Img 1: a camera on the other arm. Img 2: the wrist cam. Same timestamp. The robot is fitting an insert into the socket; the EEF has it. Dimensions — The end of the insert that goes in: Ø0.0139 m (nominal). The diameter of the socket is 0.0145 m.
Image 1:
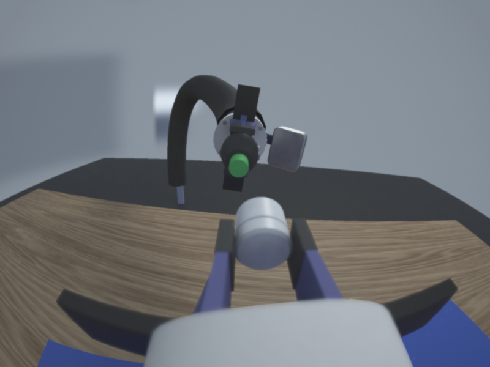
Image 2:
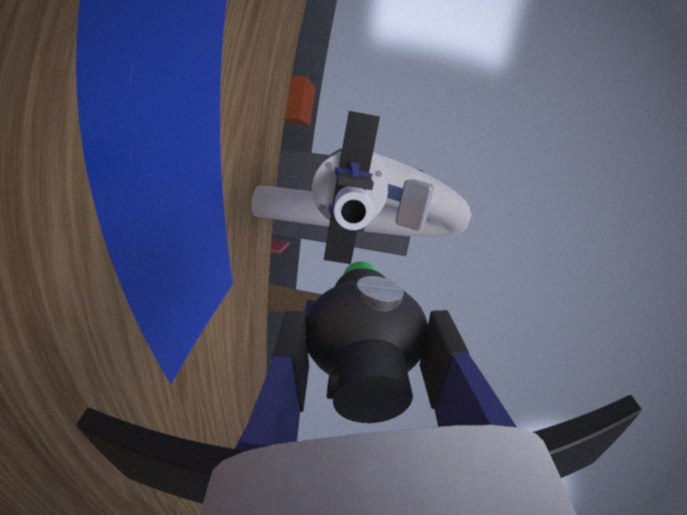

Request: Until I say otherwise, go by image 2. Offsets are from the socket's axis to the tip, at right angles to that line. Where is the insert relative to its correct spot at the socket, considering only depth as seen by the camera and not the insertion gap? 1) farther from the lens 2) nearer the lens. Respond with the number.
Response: 1
